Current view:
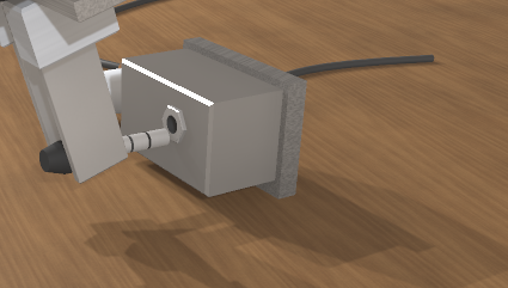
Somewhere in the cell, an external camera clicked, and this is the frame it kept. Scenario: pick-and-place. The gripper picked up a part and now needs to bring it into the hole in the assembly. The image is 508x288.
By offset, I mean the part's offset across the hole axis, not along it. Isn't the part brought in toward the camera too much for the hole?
No
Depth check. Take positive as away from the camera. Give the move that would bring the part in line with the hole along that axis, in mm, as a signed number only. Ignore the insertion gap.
-5
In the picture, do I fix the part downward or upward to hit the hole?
Fix it upward in the picture.
